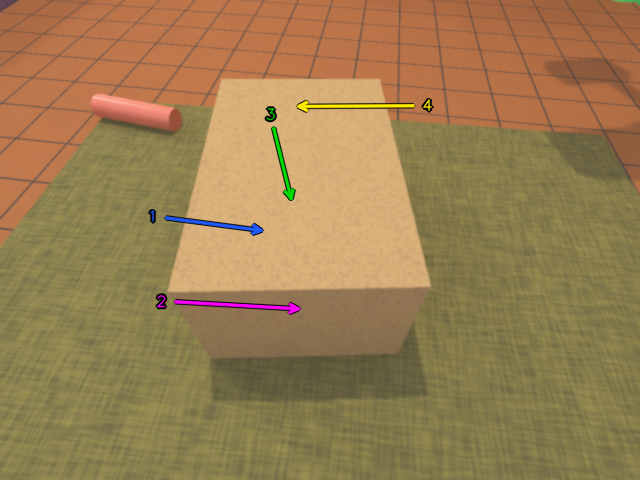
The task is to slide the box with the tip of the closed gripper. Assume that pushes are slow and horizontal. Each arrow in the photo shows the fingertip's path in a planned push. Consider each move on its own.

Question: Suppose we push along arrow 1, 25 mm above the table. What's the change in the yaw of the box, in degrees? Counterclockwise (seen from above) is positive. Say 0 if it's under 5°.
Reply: 7

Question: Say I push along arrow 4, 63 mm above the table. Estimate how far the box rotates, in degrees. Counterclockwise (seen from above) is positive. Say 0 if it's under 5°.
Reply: 28
